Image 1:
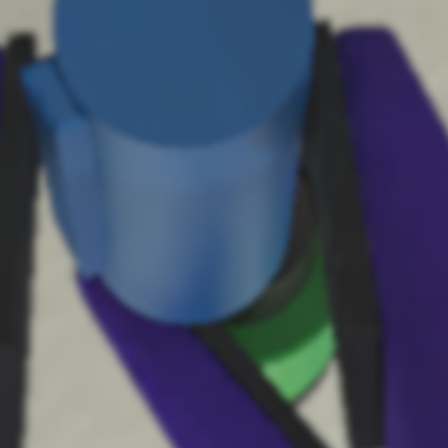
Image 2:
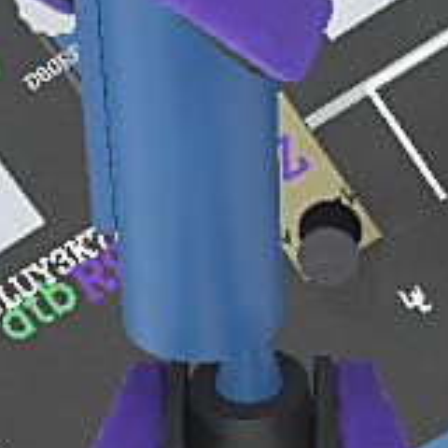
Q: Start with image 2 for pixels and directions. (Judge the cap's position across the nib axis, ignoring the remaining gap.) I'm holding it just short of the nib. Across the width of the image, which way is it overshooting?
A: To the left.
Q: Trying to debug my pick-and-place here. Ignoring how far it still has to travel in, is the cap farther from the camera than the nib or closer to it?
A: Farther
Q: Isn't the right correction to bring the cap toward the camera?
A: Yes
